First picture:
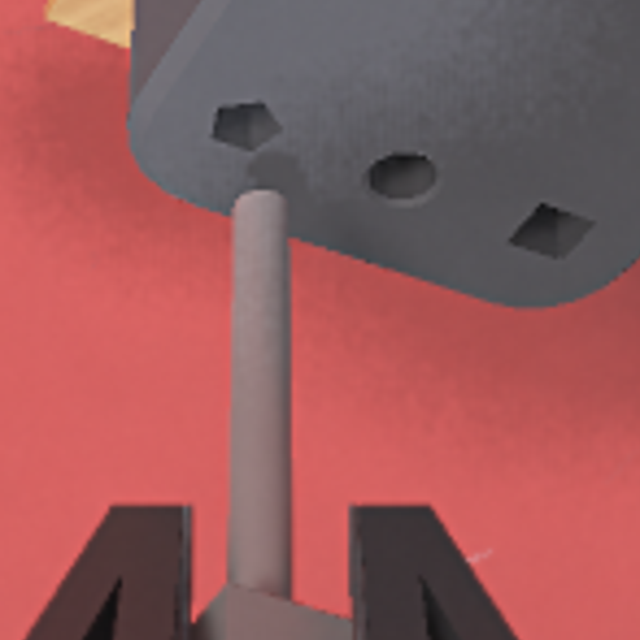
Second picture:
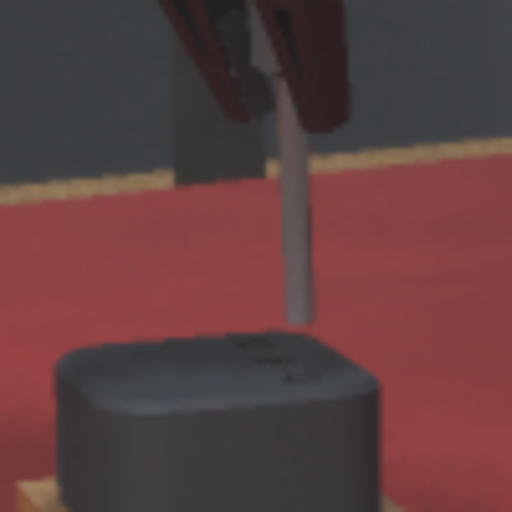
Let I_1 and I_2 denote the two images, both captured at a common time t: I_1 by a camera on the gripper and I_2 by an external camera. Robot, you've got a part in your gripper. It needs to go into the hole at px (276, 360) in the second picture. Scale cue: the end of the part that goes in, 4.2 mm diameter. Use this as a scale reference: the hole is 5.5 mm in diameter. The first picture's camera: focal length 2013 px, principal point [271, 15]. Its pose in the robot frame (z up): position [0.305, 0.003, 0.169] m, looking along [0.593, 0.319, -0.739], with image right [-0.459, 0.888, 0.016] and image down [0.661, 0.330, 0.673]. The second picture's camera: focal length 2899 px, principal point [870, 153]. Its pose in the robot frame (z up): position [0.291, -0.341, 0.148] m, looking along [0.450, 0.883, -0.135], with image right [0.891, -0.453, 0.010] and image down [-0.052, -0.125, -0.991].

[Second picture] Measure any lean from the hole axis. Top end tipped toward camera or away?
toward
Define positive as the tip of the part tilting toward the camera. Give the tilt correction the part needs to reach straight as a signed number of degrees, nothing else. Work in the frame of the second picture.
2
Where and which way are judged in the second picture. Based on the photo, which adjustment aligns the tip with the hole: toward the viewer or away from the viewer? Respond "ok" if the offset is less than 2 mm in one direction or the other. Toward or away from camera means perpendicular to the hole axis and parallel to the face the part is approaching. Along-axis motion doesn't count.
Away
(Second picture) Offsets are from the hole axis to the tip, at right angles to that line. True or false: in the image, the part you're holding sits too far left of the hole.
False
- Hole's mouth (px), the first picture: [402, 180]
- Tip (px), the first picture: [261, 208]
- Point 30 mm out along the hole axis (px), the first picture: [431, 503]
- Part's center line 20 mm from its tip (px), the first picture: [260, 421]
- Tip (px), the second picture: [300, 322]
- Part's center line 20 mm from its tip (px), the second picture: [295, 184]
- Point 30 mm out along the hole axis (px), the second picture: [272, 156]
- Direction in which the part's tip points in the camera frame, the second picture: [0.00, 0.98, 0.18]
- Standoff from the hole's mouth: 8 mm
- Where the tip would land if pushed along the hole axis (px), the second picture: [301, 376]
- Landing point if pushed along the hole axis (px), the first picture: [260, 133]
